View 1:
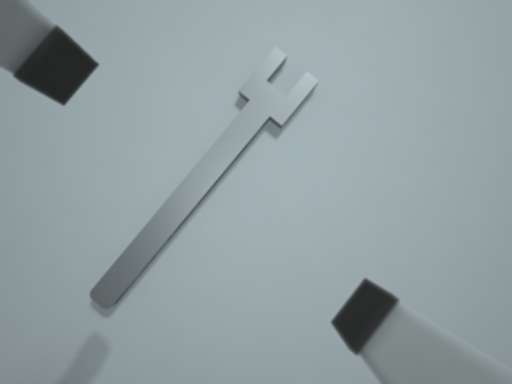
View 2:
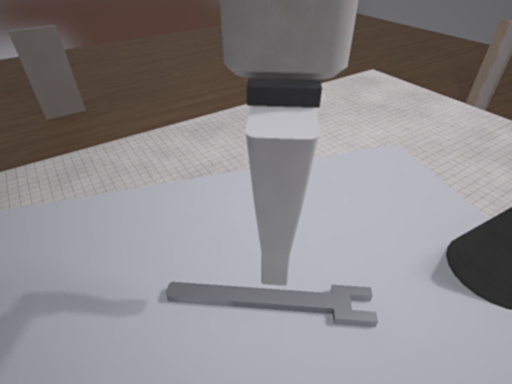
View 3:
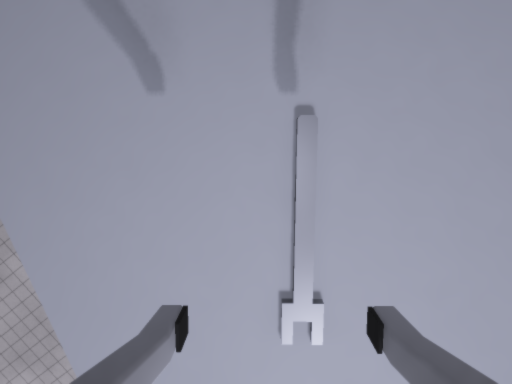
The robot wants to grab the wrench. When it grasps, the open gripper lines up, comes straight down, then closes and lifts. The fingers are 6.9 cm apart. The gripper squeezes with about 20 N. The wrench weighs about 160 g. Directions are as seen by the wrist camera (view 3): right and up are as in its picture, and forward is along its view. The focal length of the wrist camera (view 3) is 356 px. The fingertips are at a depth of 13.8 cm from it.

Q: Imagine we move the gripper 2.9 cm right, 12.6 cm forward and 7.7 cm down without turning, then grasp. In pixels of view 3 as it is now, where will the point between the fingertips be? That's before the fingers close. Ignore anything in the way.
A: [305, 361]

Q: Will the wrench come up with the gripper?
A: No.

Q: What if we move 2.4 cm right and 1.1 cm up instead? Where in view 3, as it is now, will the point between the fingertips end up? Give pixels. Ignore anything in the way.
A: [337, 291]
